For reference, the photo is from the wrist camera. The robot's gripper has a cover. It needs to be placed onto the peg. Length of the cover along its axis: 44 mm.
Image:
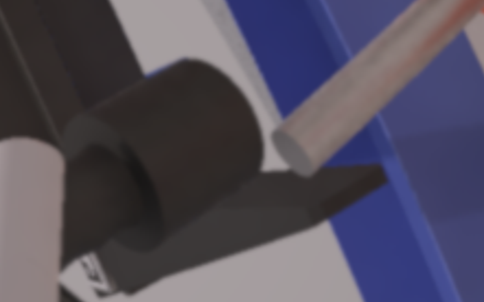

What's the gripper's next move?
Tilt the cover's tail end 6 deg down in the image and 15 deg away from the camera, pivoting on its leading end. Move the cover 9 mm down in the image and 3 mm toward the camera. Then guide it straight on.
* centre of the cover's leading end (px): (213, 122)
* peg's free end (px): (291, 153)
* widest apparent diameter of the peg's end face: 59 px
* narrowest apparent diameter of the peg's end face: 23 px
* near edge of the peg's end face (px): (301, 146)
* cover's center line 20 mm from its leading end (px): (92, 197)
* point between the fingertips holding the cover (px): (20, 201)
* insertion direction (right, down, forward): [0.77, -0.61, 0.20]
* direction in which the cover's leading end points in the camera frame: [0.79, -0.44, 0.43]
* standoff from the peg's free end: 4 mm
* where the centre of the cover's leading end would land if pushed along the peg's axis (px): (235, 103)
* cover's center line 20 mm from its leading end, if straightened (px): (93, 222)
